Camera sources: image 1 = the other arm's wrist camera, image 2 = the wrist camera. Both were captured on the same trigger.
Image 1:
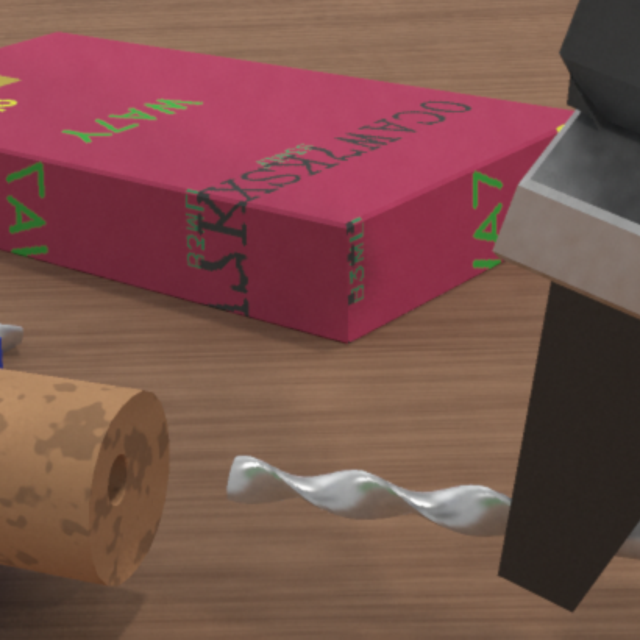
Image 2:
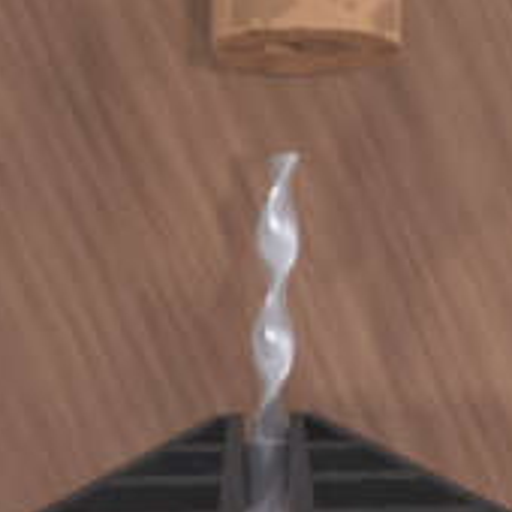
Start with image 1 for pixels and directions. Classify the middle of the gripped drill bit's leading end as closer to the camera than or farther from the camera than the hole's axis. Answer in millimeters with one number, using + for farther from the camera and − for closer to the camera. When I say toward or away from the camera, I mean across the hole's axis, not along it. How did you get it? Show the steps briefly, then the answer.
Image 1: leading end at (233, 478), hole at (118, 479)
Image 2: leading end at (282, 157), hole at (280, 46)
Let g be the gap along the axis, d the offset away from image 1's camera, and s the offset downward in image 1
s ≈ -2.2 mm
In image 1 it looks 11.8 mm out along the axis: 0.93 g + 0.38 d = 11.8
In image 2 it looks 0.1 mm across the axis (right is positive): 0.88 d - 0.48 s = 0.1
Solving: g = 13.1 mm, d = -1.1 mm
=> -1.1

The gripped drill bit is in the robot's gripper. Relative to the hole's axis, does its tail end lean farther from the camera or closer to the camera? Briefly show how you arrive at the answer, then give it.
If it were straight, the gripped drill bit would be seen about 71° from end-on
It's seen about 66° from end-on
Its tail end leans 71 - 66 = 5° closer to the camera, so its leading end points farther from the camera
=> Closer

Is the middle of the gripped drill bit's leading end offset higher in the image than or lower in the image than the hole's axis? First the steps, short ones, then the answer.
Leading end at (233, 478), hole at (118, 479)
Gap along the axis ≈ 13.2 mm
Pushed straight in, it lands at (117, 458)
Its miss has a component of 20.8 px up in the image
Scale that way ≈ 9.42 px/mm
Offset = 20.8 / 9.42 = 2.2 mm
=> Higher

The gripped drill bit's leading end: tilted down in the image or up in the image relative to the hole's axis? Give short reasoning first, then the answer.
Leading end at (233, 478)
30 mm back along its center line: (518, 516)
If it were straight, that would be at (523, 527)
The difference has a component of 9.5 px up in the image
At about 10.51 px/mm, that's 9.5 / 10.51 = 0.9 mm
Its tail end leans asin(0.9 / 30) = 2° that way, so its leading end points down in the image
=> Down
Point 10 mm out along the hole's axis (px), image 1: (204, 494)
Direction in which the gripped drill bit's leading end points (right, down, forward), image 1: [-0.85, 0.00, 0.53]
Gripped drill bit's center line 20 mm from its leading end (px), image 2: (273, 331)
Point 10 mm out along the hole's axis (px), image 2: (281, 132)
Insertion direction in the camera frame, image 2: [-0.01, -1.00, -0.01]
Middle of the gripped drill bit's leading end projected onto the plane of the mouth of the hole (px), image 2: (280, 40)
